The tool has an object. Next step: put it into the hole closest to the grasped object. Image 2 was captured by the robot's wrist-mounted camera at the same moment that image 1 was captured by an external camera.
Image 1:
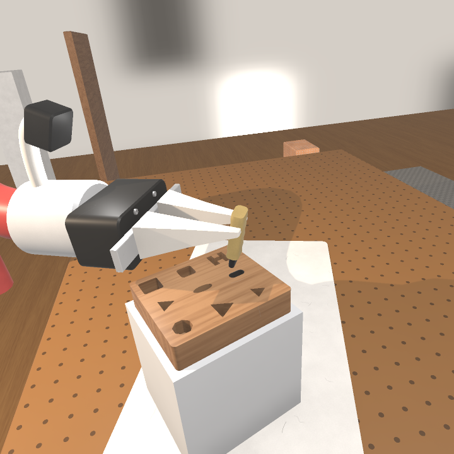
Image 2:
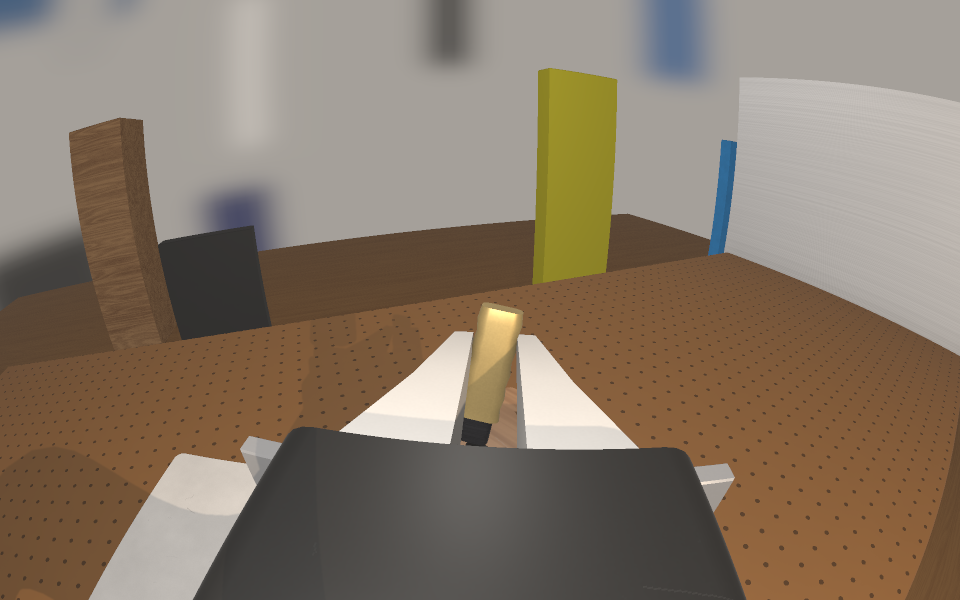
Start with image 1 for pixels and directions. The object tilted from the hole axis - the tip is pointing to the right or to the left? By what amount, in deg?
Left, 9°
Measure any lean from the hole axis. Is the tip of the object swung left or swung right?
It's swung left.
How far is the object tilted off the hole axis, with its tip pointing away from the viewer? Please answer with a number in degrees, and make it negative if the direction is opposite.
+14
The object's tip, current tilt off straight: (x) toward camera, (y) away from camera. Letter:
y
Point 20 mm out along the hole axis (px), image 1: (235, 254)
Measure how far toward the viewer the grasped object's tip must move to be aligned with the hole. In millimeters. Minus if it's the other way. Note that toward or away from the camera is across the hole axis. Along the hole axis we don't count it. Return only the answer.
+4
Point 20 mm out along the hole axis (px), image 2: (479, 414)
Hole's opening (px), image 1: (236, 273)
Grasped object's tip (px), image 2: (472, 440)
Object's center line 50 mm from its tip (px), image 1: (238, 219)
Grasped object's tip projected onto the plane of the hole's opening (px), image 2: (472, 454)
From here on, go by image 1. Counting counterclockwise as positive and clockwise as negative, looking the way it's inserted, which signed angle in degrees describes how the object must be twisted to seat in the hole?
-38°
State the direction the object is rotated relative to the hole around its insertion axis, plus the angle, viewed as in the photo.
counterclockwise, 38°
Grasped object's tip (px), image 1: (232, 263)
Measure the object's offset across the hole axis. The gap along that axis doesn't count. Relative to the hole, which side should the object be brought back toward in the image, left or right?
Right
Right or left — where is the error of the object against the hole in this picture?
Left
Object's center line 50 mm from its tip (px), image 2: (498, 328)
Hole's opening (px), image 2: (479, 449)
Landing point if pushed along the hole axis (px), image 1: (233, 271)
